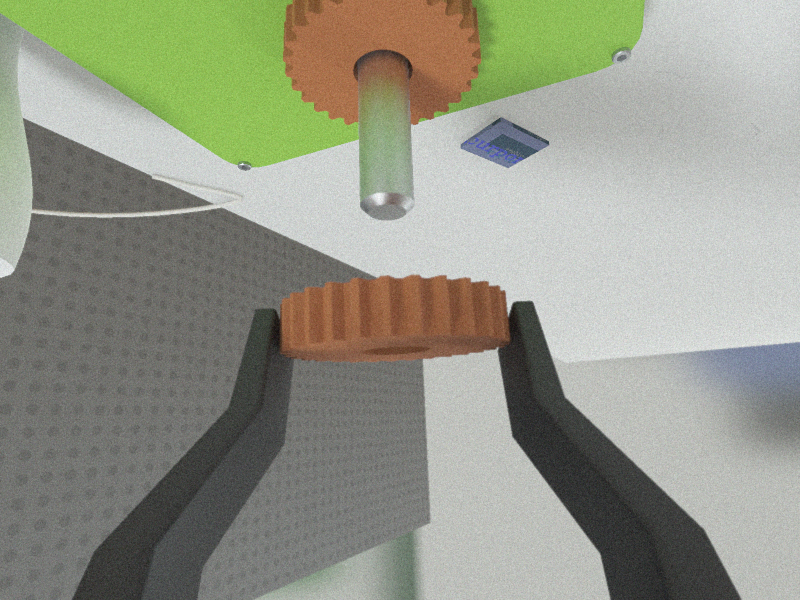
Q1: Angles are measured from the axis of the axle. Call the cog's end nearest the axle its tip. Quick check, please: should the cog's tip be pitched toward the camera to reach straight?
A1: No

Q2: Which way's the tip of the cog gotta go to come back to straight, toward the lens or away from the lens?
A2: Away

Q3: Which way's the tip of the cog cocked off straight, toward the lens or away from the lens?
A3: Toward

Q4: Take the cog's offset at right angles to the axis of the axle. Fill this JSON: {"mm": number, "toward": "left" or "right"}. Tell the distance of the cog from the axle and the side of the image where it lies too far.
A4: {"mm": 0.8, "toward": "right"}

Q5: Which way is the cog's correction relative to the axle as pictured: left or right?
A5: Left

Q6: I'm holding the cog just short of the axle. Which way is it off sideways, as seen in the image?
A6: Right.
